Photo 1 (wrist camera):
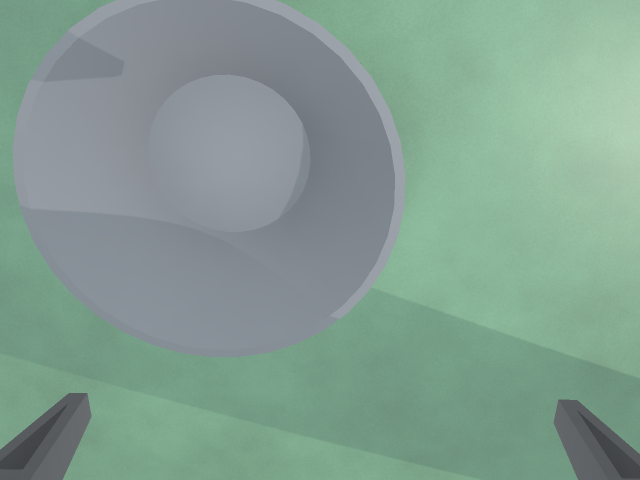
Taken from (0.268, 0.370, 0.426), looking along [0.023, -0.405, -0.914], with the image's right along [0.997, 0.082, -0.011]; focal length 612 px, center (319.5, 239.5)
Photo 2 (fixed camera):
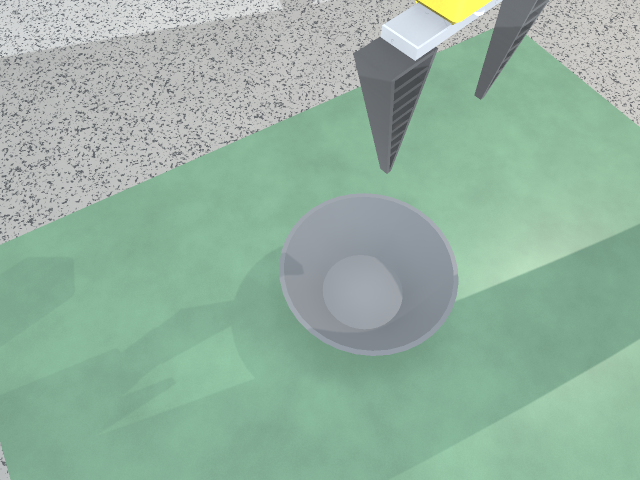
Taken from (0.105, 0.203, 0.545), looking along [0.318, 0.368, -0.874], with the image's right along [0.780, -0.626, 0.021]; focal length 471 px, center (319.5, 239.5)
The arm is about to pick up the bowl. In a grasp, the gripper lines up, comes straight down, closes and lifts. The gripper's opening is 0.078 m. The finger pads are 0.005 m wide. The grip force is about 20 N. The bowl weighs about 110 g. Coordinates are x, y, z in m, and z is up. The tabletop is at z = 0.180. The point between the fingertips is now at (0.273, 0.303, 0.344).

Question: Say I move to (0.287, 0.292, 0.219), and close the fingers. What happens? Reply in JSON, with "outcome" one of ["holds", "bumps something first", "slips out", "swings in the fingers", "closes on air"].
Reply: {"outcome": "swings in the fingers"}

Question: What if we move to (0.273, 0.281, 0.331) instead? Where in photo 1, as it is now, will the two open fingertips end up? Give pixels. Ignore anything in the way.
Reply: (119, 451) and (508, 457)

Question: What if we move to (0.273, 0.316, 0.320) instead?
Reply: (128, 270) and (530, 274)

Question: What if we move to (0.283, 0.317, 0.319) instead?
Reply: (182, 266) and (581, 271)

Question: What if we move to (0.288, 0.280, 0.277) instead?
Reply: (234, 317) and (510, 321)

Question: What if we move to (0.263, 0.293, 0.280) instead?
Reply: (140, 276) and (429, 280)
